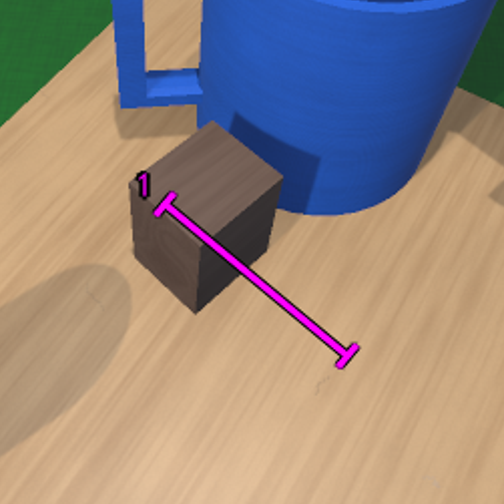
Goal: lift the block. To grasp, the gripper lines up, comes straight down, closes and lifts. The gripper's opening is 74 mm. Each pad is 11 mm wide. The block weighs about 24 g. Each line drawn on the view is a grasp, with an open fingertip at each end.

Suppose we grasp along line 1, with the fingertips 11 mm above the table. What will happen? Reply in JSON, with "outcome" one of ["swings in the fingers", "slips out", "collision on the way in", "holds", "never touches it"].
{"outcome": "holds"}
